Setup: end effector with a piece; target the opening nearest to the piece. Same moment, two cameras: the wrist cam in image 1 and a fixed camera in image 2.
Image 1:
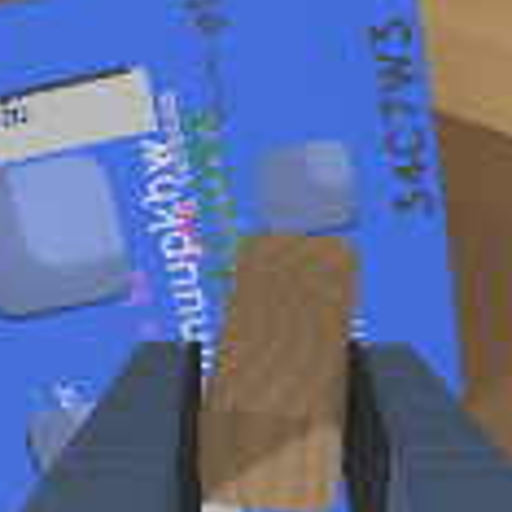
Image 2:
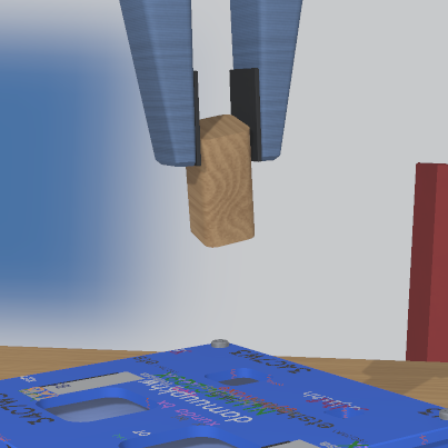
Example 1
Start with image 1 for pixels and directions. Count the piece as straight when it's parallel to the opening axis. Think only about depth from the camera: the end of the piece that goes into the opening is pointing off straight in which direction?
Toward the camera
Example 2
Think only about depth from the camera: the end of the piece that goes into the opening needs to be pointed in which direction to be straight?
Away from the camera
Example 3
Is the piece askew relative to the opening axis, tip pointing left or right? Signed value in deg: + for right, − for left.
+12
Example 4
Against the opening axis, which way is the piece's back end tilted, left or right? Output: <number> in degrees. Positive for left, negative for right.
+12
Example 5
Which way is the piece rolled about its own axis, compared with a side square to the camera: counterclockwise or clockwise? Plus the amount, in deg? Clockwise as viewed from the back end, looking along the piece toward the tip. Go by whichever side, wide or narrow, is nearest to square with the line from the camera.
counterclockwise, 7°
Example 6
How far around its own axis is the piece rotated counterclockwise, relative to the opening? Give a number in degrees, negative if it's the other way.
-11
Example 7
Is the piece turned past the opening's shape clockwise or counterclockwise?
clockwise
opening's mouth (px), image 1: x=307, y=190
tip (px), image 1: x=298, y=282
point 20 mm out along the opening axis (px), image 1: x=315, y=223
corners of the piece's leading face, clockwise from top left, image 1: x=239, y=230, x=360, y=239, x=354, y=332, x=242, y=323
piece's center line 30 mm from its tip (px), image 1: x=271, y=441
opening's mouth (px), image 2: x=238, y=376
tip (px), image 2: x=222, y=232
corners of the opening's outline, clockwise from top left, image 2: x=199, y=375, x=245, y=366, x=278, y=377, x=231, y=387
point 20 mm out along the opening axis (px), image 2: x=236, y=311
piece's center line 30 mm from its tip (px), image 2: x=216, y=138
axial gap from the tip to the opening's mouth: 0.044 m
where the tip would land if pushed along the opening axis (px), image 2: x=227, y=379
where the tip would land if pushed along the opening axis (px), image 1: x=284, y=196
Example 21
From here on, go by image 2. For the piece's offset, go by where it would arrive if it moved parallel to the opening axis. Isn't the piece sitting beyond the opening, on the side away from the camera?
No
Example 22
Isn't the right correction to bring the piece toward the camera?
No
